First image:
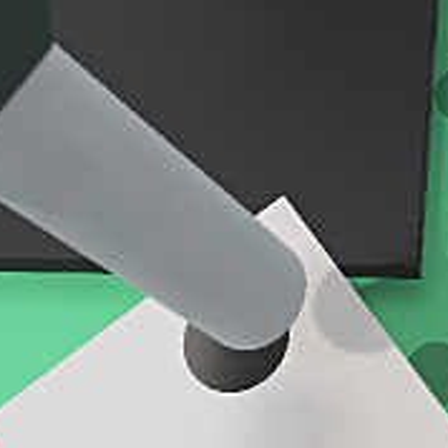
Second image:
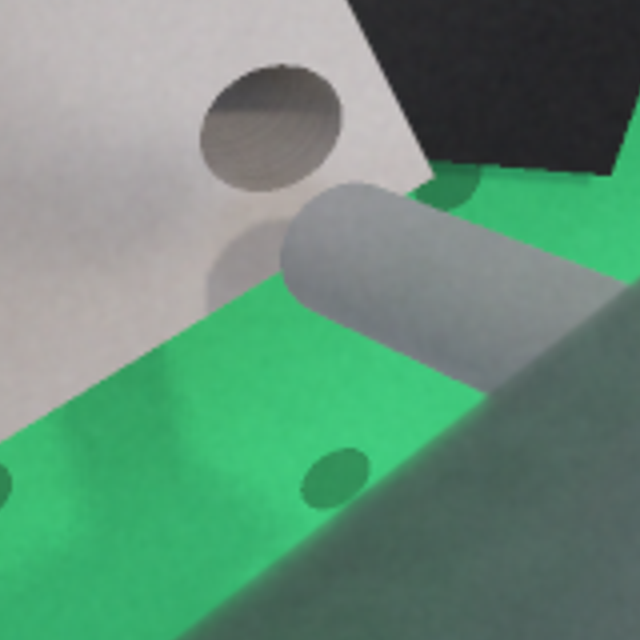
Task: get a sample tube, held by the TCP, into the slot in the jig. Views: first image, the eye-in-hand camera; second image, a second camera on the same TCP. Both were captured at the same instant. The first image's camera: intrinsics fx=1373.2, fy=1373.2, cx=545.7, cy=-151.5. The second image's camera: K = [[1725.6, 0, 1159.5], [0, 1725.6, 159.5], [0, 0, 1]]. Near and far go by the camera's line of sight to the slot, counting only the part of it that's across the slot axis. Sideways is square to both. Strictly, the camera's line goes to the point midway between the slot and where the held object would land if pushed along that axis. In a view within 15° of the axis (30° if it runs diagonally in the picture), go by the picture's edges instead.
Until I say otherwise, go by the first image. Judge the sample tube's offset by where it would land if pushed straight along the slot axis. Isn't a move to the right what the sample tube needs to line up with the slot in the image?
No
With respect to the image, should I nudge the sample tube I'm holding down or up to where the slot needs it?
down
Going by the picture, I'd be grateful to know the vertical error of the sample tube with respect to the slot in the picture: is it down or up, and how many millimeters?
Up, 1 mm
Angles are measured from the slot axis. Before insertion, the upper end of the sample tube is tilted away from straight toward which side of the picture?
Left
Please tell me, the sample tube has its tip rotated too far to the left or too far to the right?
Too far to the right.
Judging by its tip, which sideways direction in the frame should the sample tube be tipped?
Left
